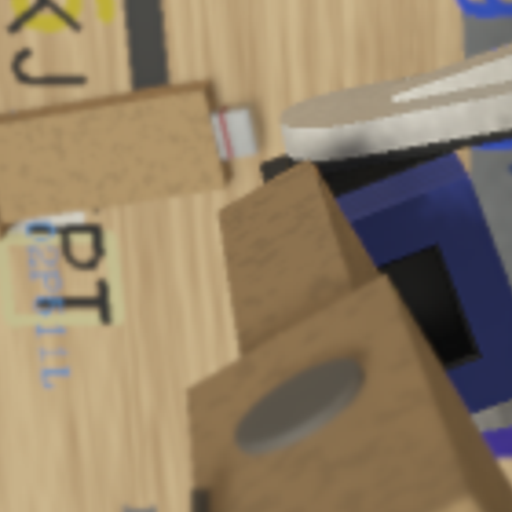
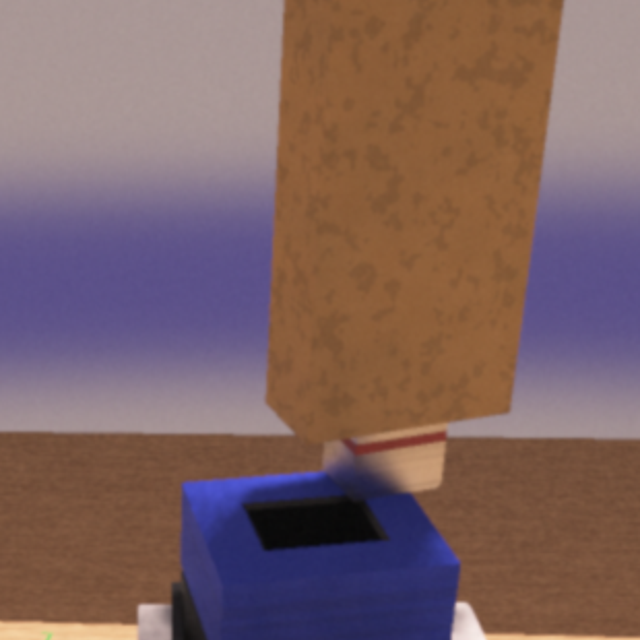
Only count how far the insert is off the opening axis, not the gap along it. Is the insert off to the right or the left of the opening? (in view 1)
It's off to the left.
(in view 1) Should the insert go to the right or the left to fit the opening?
It should go to the right.
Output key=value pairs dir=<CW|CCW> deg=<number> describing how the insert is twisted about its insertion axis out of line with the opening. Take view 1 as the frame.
dir=CCW deg=9
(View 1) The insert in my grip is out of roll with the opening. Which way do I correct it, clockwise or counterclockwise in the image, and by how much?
Clockwise, by 9°.
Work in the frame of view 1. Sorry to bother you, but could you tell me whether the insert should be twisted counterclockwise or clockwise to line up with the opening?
Clockwise
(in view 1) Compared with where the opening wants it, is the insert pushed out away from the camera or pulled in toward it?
Pulled in
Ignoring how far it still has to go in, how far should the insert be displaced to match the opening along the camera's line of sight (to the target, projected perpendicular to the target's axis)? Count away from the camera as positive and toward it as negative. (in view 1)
+5.9 mm
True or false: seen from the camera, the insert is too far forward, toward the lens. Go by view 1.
True
